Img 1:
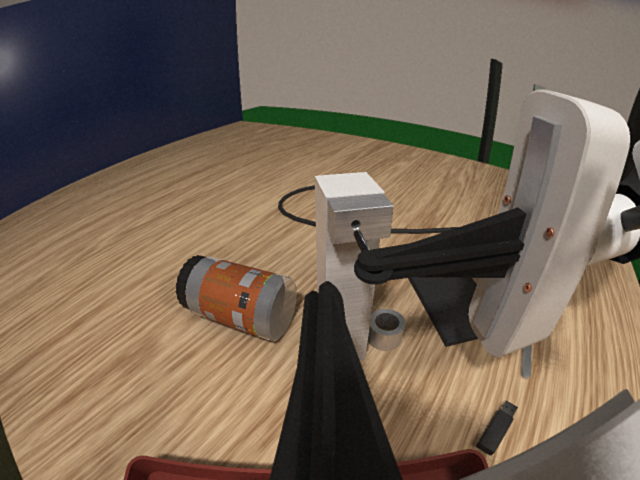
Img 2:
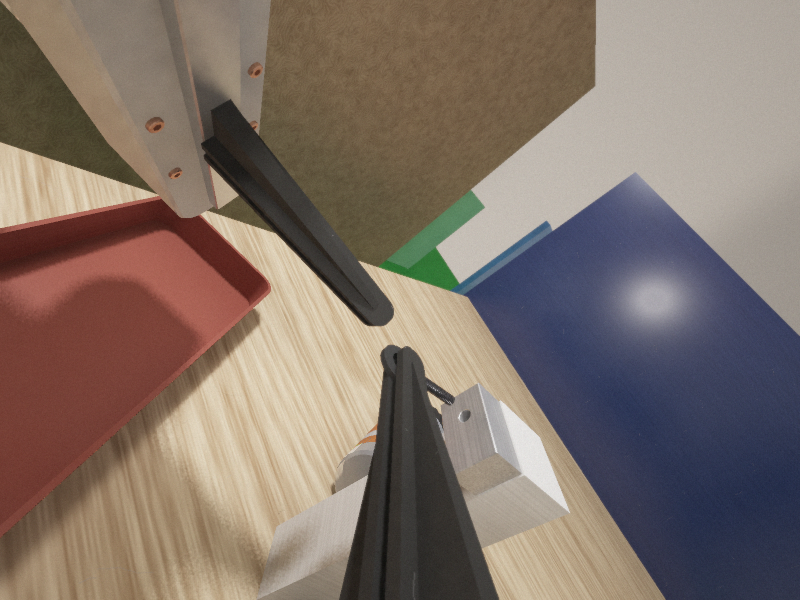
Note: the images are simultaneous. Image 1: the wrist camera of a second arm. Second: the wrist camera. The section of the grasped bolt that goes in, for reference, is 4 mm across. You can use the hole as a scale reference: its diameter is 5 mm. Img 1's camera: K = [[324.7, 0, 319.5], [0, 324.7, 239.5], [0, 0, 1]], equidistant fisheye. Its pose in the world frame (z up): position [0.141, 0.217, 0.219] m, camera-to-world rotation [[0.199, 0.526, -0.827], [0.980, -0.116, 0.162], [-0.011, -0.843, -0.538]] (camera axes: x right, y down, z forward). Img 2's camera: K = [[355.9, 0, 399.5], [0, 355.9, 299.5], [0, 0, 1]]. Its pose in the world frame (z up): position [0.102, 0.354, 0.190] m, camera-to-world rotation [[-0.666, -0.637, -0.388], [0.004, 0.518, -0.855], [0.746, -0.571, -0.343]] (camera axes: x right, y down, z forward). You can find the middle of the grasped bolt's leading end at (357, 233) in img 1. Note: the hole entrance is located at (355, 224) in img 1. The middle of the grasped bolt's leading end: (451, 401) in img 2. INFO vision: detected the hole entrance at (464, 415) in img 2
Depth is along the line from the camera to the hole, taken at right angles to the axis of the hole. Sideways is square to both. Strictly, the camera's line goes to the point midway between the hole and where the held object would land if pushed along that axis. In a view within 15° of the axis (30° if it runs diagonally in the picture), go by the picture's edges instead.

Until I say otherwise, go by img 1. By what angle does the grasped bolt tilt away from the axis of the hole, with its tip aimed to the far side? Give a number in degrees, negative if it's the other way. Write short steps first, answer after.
If it were straight, the grasped bolt would be seen about 36° from end-on
It's seen about 41° from end-on
Its back end leans 41 - 36 = 5° to the far side, so its tip points to the near side
Answer: -5

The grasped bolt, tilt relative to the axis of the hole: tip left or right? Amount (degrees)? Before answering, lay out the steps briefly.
Tip at (357, 233)
30 mm back along its center line: (376, 275)
If it were straight, that would be at (378, 270)
The difference has a component of 4.0 px left
At about 2.41 px/mm, that's 4.0 / 2.41 = 1.7 mm
Its back end leans asin(1.7 / 30) = 3° that way, so its tip points right
Answer: 3° right

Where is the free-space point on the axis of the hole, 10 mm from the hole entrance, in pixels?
(362, 234)

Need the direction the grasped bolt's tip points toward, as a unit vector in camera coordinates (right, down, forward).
[-0.19, -0.61, 0.77]

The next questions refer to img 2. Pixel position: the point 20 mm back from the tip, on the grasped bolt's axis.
(412, 373)

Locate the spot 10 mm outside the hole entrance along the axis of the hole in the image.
(448, 401)

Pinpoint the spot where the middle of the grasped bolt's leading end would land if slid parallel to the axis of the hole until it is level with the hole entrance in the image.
(463, 411)

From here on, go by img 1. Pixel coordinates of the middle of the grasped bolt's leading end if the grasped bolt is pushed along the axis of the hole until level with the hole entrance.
(352, 225)

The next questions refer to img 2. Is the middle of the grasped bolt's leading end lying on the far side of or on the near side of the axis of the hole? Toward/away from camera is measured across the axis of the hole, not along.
Far side

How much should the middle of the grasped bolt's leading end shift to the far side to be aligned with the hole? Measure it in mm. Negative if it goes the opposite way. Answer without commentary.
-1.6
